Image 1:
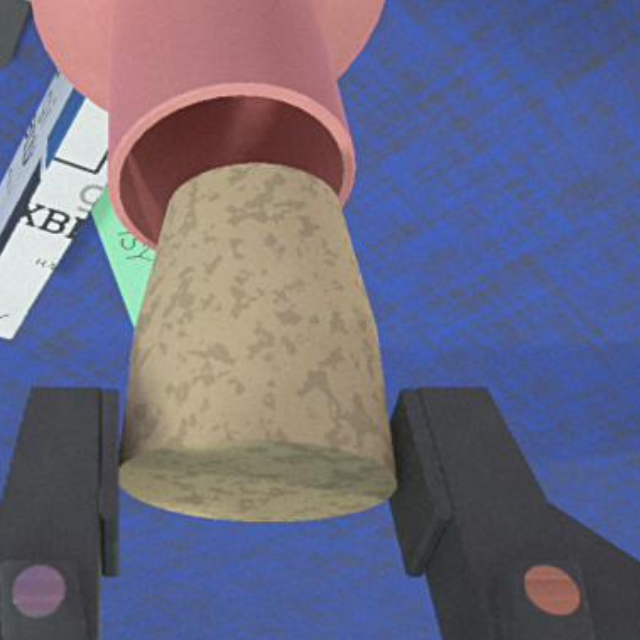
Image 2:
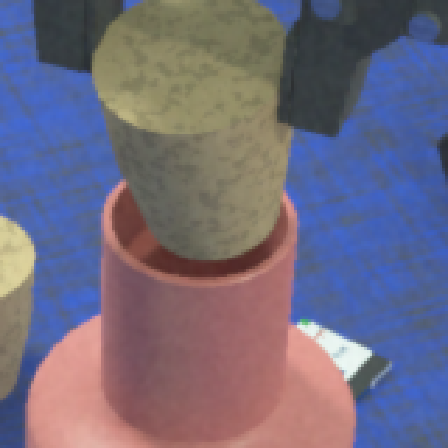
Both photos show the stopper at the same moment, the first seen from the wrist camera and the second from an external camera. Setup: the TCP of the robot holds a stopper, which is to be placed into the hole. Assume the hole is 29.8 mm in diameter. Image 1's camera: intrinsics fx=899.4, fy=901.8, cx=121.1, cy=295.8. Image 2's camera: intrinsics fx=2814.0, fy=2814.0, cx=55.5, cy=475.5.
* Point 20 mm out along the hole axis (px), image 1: (244, 302)
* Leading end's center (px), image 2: (213, 207)
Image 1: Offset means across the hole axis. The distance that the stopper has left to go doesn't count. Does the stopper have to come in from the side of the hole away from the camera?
Yes
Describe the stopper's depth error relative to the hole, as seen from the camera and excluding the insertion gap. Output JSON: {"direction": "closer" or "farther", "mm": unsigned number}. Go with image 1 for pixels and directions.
{"direction": "farther", "mm": 2}
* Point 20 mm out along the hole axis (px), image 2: (204, 125)
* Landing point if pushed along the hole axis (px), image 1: (249, 192)
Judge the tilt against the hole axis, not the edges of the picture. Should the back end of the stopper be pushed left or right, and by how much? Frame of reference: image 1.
Right, 6°
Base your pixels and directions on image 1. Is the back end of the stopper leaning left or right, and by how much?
Left, 6°
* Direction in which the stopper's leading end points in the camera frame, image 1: [0.07, -0.88, 0.47]
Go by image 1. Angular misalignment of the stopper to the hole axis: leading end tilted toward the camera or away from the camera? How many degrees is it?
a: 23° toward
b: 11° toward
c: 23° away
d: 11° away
b
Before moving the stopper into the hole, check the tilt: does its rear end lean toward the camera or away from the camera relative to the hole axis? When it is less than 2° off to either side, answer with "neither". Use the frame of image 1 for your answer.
Away
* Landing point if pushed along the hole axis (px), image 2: (212, 227)
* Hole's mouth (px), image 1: (230, 185)
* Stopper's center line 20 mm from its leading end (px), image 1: (253, 354)
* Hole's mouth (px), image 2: (199, 218)
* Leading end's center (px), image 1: (252, 215)
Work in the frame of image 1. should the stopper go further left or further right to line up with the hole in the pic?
further left
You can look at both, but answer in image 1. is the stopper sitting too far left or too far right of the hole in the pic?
too far right
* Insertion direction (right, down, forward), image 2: [0.00, 0.69, 0.72]
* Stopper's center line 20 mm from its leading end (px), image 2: (200, 127)
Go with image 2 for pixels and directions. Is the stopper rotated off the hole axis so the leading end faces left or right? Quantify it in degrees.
Right, 7°
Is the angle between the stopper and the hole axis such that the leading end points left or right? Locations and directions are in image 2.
Right
